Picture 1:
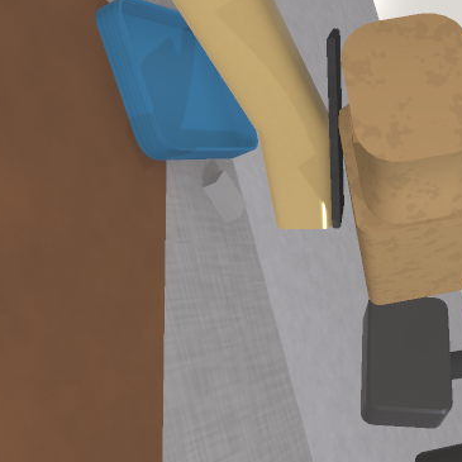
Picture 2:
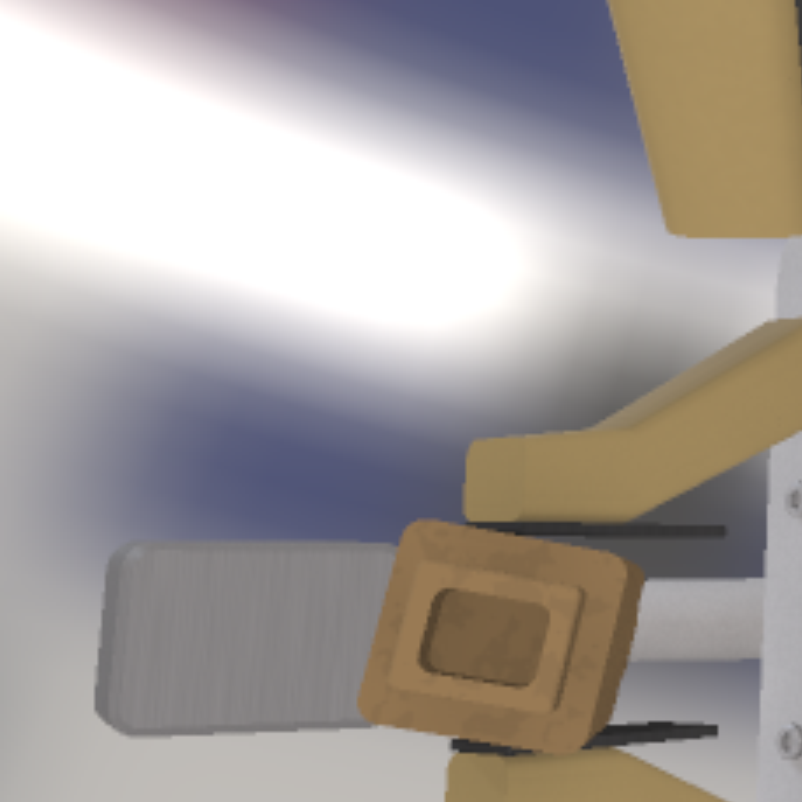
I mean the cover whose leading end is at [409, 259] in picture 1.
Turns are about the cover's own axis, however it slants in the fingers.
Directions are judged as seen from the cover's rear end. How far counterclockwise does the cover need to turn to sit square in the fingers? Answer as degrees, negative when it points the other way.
-11
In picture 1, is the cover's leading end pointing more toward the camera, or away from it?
Away
